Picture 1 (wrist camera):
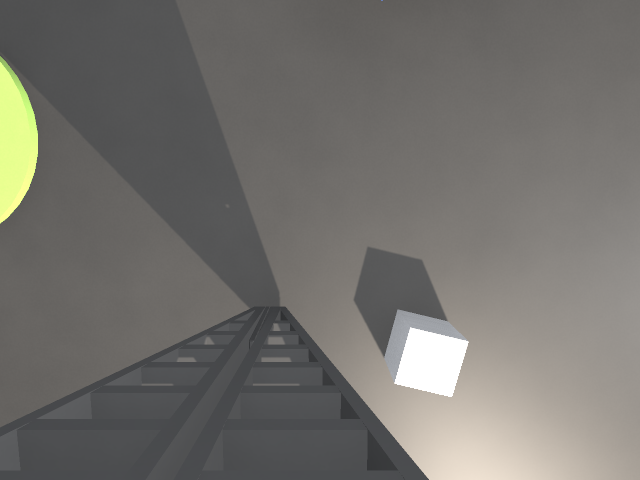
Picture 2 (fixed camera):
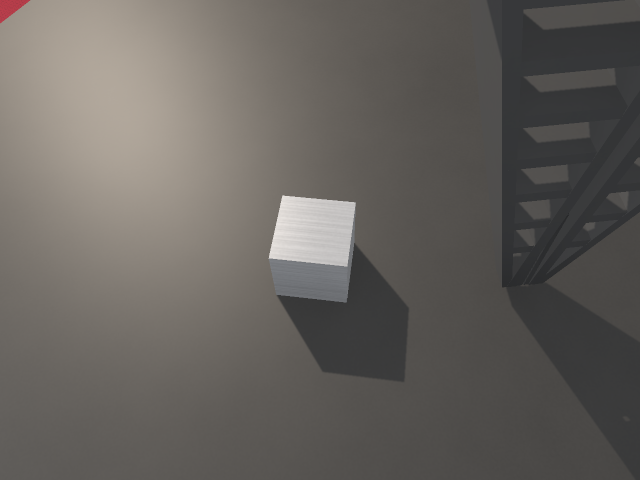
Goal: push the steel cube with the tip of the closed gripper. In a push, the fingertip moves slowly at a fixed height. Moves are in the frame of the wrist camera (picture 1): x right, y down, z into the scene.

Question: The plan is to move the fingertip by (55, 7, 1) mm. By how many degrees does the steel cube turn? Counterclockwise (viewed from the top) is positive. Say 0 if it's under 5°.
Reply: -13

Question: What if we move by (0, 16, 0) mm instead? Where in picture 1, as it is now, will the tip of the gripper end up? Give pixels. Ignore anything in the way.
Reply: (270, 353)
